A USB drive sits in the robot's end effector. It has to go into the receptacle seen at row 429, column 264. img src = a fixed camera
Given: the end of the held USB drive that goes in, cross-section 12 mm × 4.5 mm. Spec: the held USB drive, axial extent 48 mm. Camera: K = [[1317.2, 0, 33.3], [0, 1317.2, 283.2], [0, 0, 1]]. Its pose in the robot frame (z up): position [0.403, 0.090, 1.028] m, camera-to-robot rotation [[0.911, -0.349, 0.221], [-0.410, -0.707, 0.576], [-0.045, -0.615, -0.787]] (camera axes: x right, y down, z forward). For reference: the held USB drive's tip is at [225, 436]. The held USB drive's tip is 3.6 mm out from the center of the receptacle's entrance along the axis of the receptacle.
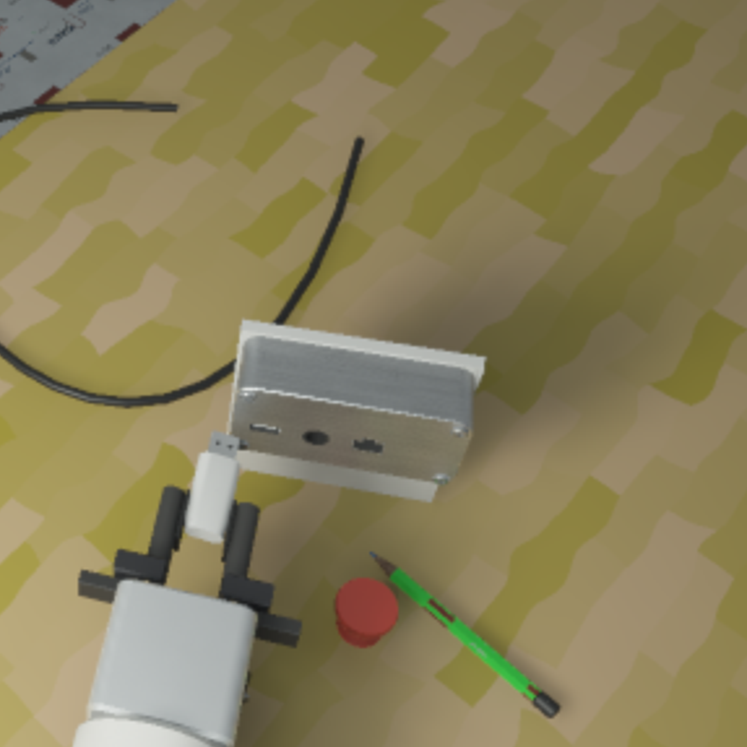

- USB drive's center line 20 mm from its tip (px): [216, 476]
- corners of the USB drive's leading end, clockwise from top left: [213, 429], [240, 437], [237, 442], [210, 434]
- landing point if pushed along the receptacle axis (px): [226, 429]
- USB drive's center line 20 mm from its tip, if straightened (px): [218, 476]
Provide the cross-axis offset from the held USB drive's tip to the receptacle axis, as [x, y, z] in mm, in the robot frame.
[12.6, -9.6, 5.2]
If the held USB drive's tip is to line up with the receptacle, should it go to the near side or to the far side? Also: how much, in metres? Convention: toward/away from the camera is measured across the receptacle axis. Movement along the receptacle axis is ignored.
0.0052 m to the near side
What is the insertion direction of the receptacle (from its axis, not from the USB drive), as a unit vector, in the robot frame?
[0.61, 0.80, 0.00]
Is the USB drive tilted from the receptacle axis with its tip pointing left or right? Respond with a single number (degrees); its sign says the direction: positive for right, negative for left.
3
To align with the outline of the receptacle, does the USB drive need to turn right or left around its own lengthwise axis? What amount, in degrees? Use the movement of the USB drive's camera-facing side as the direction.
Unclear from this view: probably between 22° left and 19° right. I'd look again from closer, or from another side.
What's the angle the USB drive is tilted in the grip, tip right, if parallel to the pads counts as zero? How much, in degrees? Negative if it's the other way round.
0
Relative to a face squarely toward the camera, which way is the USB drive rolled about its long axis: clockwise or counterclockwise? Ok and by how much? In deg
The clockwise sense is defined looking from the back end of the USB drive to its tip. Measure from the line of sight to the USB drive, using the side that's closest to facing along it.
Can't tell exactly from this view: somewhere between 14° clockwise and 26° counterclockwise. I'd look again from closer, or from another side.
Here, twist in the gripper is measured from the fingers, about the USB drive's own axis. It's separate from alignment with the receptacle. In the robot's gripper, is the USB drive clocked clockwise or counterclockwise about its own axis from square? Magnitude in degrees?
Unclear from this view: probably between 23° clockwise and 17° counterclockwise. I'd look again from closer, or from another side.
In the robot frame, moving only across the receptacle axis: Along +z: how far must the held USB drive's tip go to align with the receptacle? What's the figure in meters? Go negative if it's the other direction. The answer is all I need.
0.0052
